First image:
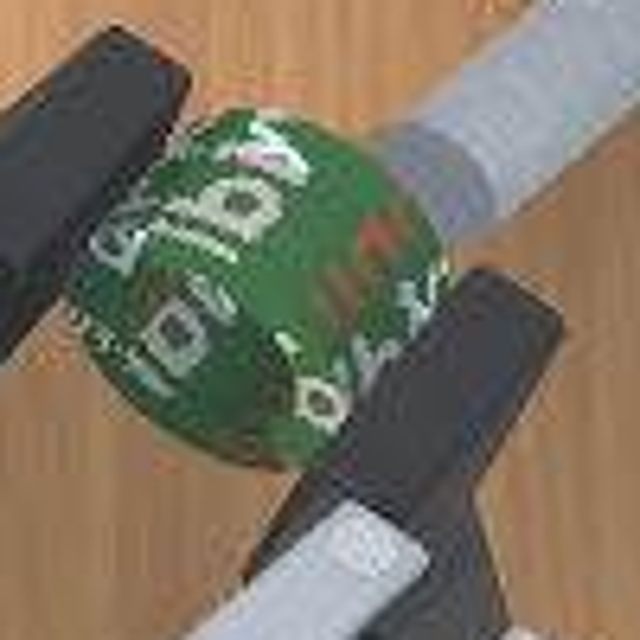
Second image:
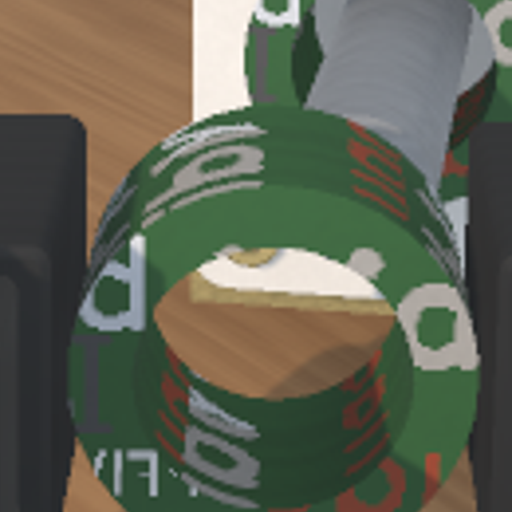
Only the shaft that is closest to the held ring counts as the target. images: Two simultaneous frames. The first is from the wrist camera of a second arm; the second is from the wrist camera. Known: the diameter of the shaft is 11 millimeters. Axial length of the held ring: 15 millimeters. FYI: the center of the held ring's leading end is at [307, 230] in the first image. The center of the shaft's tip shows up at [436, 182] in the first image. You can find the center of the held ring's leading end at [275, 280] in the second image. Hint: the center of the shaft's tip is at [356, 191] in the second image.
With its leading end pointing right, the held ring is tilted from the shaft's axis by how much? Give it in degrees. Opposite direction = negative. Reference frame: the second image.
-7.5

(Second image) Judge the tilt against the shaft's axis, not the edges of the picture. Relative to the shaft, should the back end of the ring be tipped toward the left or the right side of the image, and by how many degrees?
Toward the left side, 7.5 degrees

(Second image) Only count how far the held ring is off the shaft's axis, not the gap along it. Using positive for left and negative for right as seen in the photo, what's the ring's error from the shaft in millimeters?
+3.3 mm

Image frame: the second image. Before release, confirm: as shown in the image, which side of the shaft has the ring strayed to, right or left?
Left

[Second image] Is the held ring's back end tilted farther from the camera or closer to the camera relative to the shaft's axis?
closer

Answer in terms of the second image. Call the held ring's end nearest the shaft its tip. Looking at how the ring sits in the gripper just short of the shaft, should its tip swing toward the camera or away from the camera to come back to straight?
Its tip should swing 2.6° toward the camera.

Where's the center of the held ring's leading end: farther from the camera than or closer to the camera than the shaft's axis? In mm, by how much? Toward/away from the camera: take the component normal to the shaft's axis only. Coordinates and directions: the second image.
farther, 4.4 mm

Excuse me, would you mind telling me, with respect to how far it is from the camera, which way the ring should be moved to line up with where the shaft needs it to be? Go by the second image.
Nearer the camera
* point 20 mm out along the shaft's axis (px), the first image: [261, 330]
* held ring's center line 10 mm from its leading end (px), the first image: [235, 314]
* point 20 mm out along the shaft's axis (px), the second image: [319, 312]
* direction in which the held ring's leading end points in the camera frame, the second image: [-0.01, -0.20, 0.98]
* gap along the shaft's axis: 8.5 mm
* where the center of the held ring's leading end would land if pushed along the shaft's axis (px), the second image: [292, 231]
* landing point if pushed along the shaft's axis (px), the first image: [380, 169]

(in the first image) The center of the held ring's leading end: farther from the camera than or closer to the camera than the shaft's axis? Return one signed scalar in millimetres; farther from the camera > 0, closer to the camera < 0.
4.1
